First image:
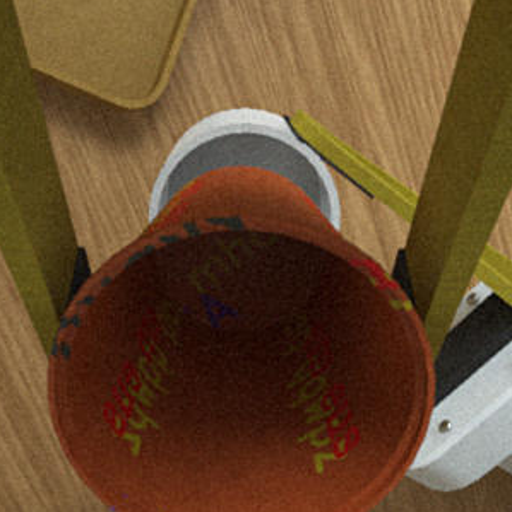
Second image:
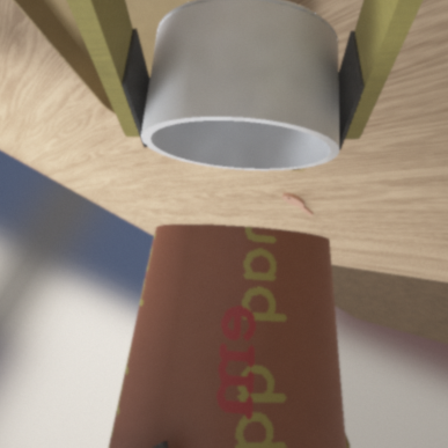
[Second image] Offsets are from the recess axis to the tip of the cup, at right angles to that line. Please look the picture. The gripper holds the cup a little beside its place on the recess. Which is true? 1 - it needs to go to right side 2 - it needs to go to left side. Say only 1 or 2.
2
